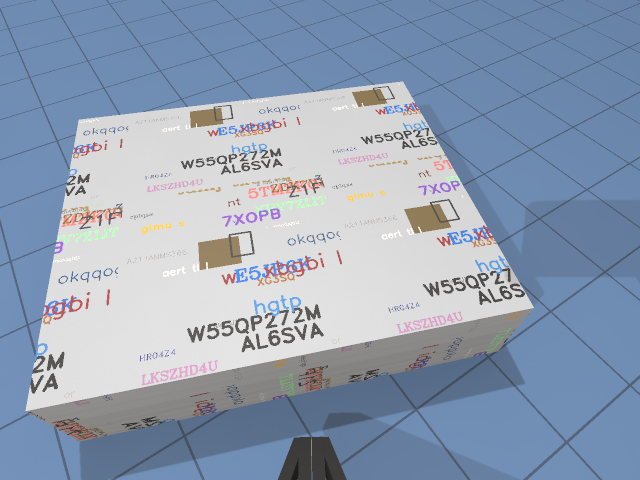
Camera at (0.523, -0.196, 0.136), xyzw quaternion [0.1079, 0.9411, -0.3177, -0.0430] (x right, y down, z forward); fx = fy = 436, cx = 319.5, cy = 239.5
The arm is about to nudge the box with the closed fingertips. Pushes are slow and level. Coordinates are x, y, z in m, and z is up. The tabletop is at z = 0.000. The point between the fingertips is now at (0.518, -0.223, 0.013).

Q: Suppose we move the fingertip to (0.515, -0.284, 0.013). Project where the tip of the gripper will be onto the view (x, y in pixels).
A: (282, 255)

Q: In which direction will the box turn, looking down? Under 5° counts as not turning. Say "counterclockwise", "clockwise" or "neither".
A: neither
